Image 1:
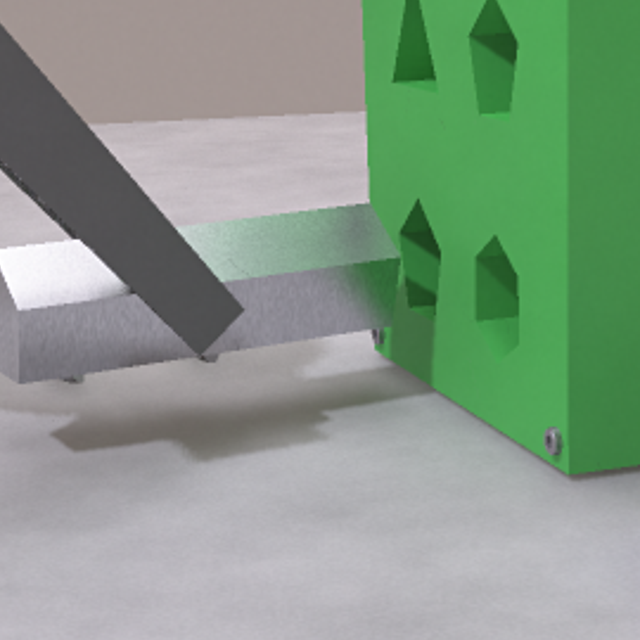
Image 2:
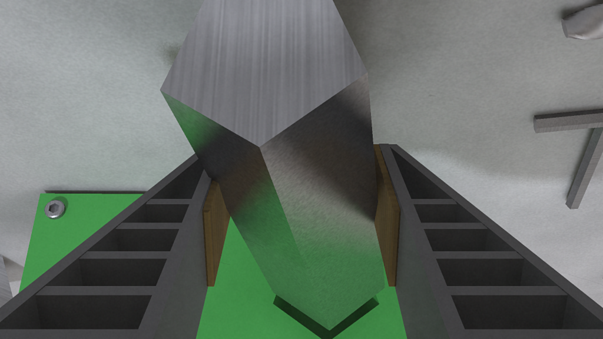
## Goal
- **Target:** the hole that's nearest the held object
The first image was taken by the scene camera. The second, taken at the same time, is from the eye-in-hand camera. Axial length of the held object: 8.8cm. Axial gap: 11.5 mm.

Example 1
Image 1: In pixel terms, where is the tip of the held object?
[372, 267]
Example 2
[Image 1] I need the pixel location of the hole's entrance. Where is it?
[420, 263]
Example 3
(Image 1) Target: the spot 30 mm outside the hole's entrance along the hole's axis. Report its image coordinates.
[295, 276]
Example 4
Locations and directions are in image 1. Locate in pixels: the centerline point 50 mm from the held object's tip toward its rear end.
[169, 296]
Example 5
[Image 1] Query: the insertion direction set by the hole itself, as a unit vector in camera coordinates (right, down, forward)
[0.96, -0.14, 0.26]
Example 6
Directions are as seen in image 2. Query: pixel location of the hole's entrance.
[325, 287]
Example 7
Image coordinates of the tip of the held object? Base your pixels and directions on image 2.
[328, 272]
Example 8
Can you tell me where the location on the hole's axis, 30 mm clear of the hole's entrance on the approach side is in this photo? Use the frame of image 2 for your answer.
[332, 245]
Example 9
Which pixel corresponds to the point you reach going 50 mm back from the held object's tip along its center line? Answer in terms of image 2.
[301, 182]
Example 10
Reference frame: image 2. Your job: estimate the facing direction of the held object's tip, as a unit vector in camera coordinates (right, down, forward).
[0.14, 0.48, 0.87]
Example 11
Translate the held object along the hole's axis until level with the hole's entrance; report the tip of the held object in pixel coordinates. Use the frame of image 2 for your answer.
[326, 287]
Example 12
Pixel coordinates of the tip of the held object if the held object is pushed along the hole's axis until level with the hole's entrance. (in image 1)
[419, 262]
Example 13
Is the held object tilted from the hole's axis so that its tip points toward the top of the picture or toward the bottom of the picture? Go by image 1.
Up
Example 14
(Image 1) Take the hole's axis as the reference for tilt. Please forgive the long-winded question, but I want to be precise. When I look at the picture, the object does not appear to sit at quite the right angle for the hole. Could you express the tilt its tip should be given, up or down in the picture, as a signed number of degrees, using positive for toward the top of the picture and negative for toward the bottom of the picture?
-2°
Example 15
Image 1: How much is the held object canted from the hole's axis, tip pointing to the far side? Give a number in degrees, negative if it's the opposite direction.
9
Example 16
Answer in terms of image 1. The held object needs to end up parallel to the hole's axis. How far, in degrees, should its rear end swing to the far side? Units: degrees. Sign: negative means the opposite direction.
9
